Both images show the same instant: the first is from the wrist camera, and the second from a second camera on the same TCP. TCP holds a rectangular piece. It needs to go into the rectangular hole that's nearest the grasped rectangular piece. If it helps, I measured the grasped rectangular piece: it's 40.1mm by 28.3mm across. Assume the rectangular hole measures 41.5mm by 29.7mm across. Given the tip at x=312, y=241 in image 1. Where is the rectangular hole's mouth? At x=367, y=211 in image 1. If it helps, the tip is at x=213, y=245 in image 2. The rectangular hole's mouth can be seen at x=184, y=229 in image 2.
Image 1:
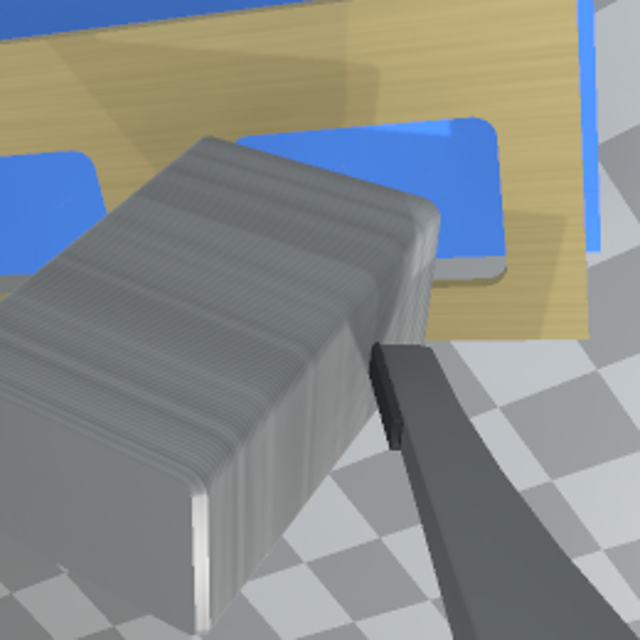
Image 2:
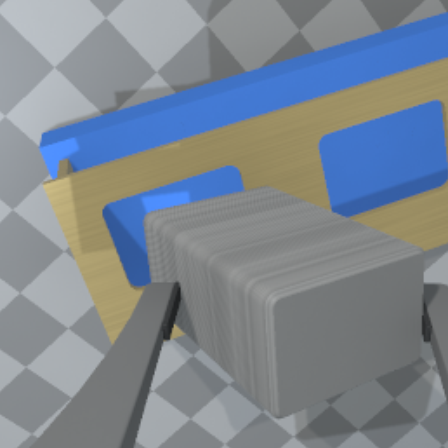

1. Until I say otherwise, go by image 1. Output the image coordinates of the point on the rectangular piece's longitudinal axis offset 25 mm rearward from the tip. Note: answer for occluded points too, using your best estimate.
x=228, y=327
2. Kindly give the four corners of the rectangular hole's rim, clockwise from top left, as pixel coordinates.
x=227, y=137, x=495, y=115, x=508, y=285, x=258, y=292
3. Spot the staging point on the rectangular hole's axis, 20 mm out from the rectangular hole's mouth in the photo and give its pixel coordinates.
x=347, y=275
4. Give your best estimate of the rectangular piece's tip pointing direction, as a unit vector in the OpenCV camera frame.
[0.58, -0.52, 0.63]
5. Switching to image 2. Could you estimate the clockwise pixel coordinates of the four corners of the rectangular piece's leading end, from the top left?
x=145, y=215, x=268, y=188, x=272, y=270, x=156, y=304
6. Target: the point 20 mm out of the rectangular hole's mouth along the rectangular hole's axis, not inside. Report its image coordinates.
x=194, y=257
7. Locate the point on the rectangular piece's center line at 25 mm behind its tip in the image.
x=258, y=273
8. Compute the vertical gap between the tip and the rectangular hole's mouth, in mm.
12 mm
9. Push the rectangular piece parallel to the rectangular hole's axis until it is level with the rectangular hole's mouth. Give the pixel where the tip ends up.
x=206, y=228
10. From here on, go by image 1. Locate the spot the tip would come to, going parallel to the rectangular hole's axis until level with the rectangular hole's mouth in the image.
x=326, y=203
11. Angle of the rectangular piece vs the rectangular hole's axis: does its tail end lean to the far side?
yes
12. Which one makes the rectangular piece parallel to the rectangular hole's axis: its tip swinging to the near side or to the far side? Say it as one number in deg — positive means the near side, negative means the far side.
-8
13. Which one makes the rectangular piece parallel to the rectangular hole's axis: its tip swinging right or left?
left
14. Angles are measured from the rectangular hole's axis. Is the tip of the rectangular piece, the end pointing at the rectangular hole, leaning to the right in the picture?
Yes
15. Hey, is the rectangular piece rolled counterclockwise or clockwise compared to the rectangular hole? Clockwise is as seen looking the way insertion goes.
clockwise
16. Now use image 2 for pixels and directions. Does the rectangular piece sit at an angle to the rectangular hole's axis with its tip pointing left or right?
left
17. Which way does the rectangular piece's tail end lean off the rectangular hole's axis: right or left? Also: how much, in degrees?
right, 18°
